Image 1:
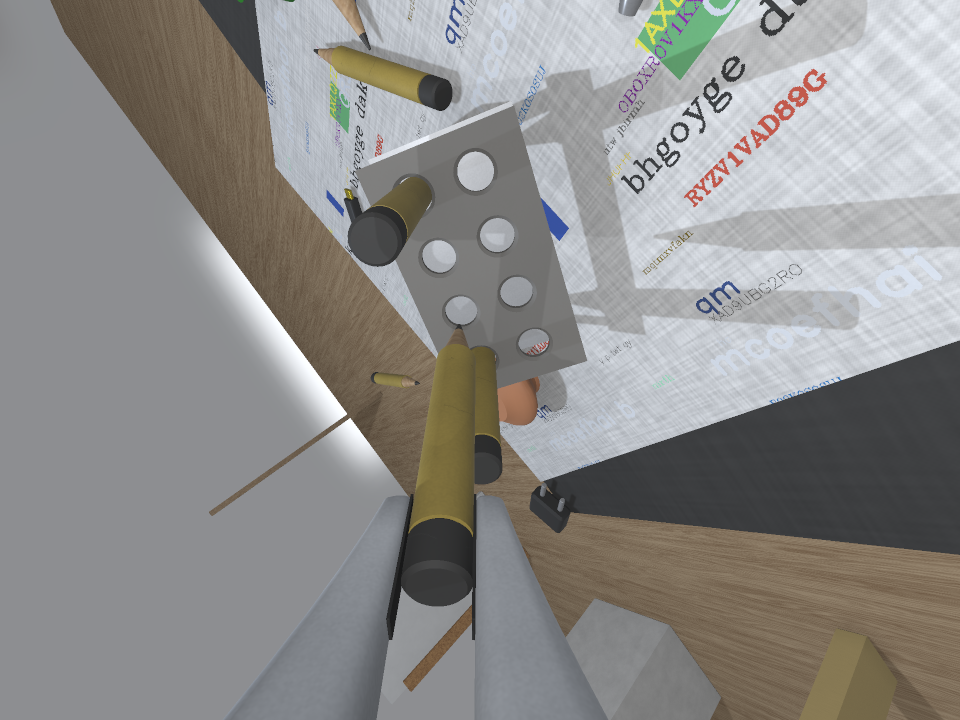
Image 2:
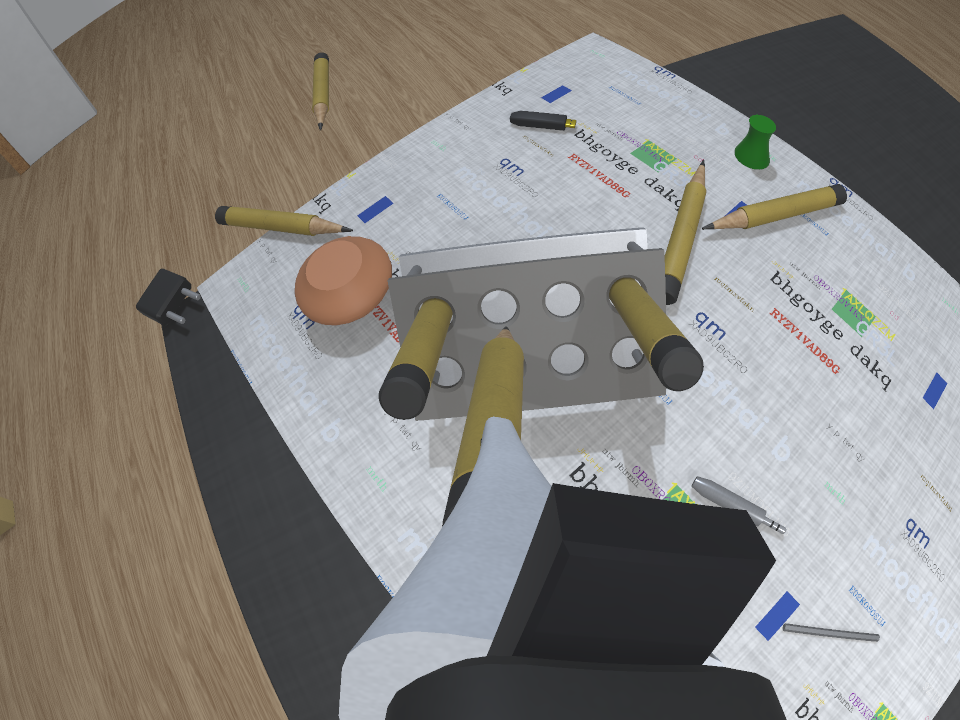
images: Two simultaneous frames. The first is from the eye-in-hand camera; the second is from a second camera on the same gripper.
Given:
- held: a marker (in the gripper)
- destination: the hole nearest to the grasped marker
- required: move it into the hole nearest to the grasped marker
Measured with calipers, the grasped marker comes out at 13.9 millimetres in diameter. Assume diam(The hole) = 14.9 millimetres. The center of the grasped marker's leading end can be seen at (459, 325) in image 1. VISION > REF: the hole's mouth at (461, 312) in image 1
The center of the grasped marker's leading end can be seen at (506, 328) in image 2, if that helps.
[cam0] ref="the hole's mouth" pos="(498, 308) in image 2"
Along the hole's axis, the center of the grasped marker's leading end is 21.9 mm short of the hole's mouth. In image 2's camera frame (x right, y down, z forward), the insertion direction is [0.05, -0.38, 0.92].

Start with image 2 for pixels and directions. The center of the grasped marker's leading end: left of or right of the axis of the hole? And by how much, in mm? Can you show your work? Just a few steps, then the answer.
Leading end at (506, 328), hole at (498, 308)
Gap along the axis ≈ 21.9 mm
Pushed straight in, it lands at (506, 310)
Its miss has a component of 7.6 px right
Scale that way ≈ 2.42 px/mm
Offset = 7.6 / 2.42 = 3.1 mm
=> 3.1 mm right

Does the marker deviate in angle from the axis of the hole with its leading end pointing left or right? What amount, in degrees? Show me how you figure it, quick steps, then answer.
Leading end at (506, 328)
50 mm back along its center line: (499, 383)
If it were straight, that would be at (505, 385)
The difference has a component of 6.8 px left
At about 3.44 px/mm, that's 6.8 / 3.44 = 2.0 mm
Its rear end leans asin(2.0 / 50) = 2° that way, so its leading end points right
=> 2 degrees right

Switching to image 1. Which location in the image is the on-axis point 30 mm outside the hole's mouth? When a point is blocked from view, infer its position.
(458, 340)

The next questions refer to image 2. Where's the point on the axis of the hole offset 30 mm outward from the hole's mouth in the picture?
(497, 333)

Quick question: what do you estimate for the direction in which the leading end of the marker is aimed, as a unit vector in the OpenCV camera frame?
[0.09, -0.38, 0.92]

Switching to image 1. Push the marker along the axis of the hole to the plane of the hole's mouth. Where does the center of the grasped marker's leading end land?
(461, 306)

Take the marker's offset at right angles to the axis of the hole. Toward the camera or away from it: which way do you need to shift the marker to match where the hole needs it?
Away

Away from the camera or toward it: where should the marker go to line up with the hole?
Away from it
